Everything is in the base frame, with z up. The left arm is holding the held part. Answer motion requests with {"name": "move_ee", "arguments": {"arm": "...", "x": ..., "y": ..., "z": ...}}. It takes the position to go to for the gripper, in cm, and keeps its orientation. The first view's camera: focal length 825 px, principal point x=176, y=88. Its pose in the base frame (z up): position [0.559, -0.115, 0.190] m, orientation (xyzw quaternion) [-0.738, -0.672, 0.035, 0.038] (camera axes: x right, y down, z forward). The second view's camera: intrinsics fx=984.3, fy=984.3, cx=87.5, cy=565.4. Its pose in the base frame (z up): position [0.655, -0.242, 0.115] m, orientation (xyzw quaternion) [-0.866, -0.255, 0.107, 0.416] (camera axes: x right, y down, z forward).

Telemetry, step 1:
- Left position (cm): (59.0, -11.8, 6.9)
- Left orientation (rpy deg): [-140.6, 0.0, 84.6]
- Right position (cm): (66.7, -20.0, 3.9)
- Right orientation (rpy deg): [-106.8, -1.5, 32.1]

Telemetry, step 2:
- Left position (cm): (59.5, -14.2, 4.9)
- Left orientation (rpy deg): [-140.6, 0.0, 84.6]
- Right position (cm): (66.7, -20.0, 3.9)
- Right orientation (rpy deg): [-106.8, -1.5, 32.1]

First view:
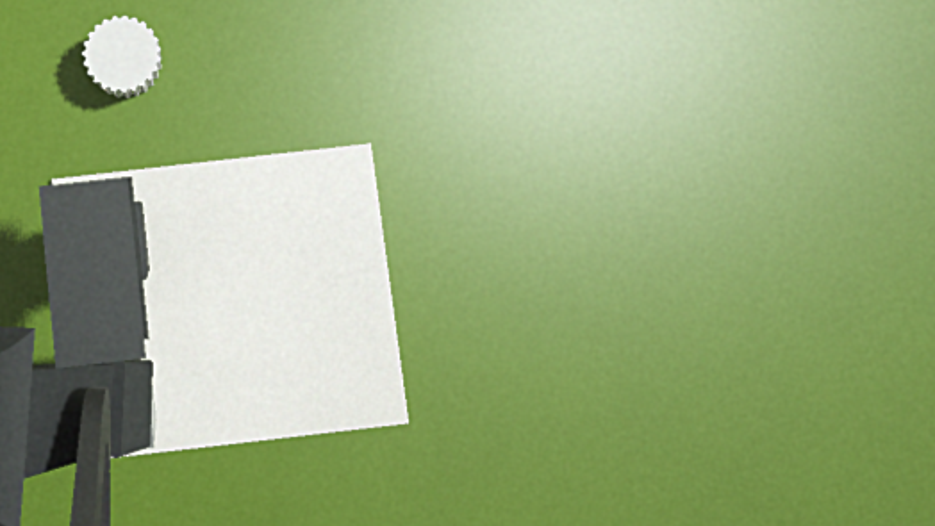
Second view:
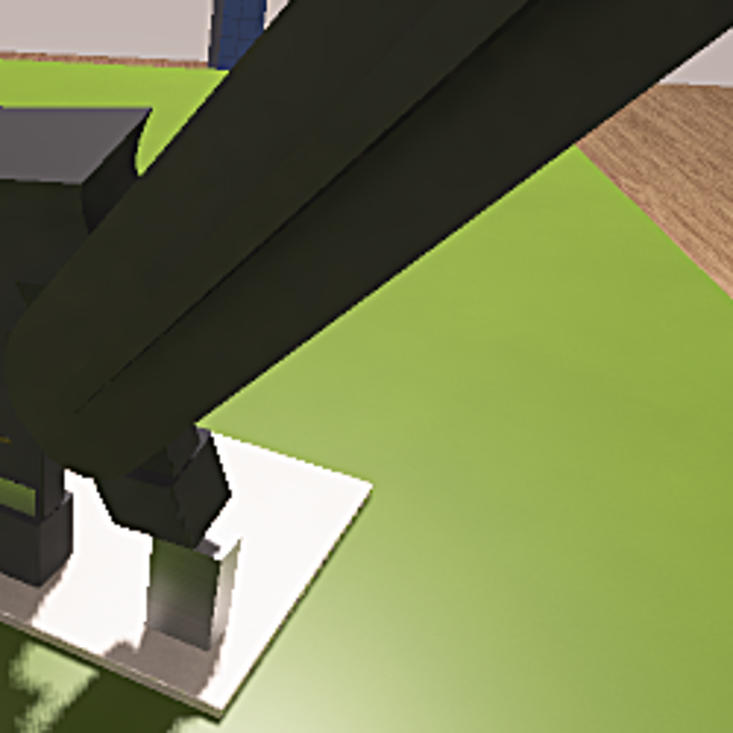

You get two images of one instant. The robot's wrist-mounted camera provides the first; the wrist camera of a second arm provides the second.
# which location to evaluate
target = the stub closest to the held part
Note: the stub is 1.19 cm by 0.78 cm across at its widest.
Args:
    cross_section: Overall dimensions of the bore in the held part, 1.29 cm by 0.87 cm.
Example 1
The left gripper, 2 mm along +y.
{"name": "move_ee", "arguments": {"arm": "left", "x": 59.5, "y": -14.0, "z": 4.9}}
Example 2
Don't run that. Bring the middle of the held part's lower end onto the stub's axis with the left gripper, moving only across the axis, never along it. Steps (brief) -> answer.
Now at (59.5, -14.2, 4.9)
Move by (0.4, 0.1, 0.0)
x: 59.5 + 0.4 = 59.9
y: -14.2 + 0.1 = -14.1
z: 4.9 + 0.0 = 4.9
Final answer: {"name": "move_ee", "arguments": {"arm": "left", "x": 59.9, "y": -14.1, "z": 4.9}}
